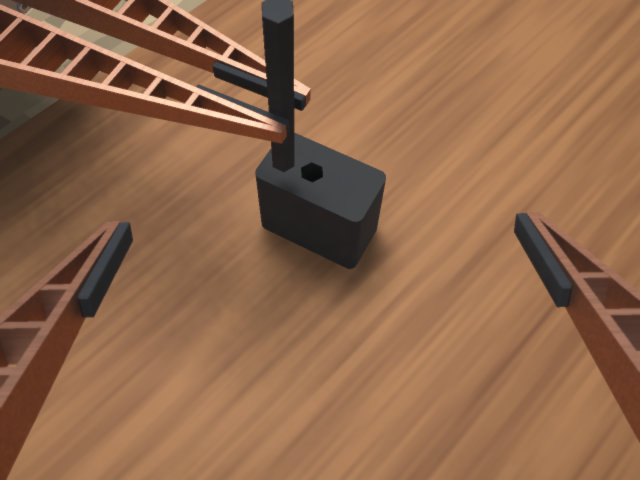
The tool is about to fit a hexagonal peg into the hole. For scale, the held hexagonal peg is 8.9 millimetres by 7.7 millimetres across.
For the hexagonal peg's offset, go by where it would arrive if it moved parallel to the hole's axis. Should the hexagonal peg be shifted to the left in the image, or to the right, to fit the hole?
It should be shifted to the right.
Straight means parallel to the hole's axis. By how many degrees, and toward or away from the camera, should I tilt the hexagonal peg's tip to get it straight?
8 degrees, toward the camera.
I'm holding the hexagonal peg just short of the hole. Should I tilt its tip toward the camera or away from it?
Toward the camera.
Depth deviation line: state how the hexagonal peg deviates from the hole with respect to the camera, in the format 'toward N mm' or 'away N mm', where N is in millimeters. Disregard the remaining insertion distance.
toward 3.4 mm
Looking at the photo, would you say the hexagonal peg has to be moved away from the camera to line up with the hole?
Yes
